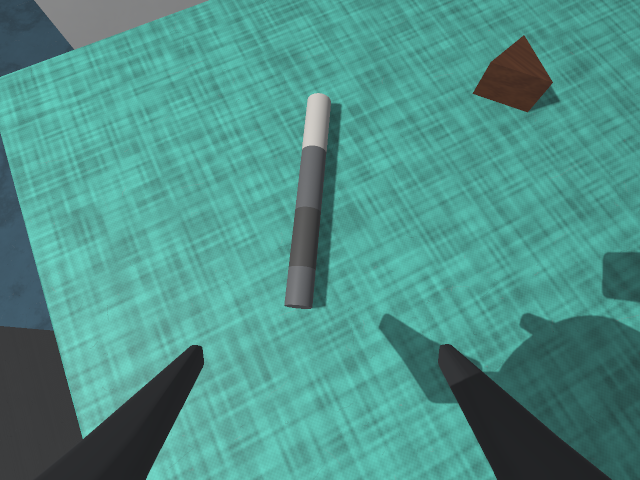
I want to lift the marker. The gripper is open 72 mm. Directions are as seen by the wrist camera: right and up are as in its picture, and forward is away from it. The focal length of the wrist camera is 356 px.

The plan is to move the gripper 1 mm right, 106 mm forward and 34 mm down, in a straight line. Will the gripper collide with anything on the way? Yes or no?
Yes

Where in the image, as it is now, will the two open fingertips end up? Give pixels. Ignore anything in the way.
[261, 354] and [381, 354]

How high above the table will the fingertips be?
-14 mm

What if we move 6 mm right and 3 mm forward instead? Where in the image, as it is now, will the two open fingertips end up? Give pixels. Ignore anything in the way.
[225, 352] and [454, 351]

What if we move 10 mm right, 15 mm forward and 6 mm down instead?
[246, 357] and [452, 356]
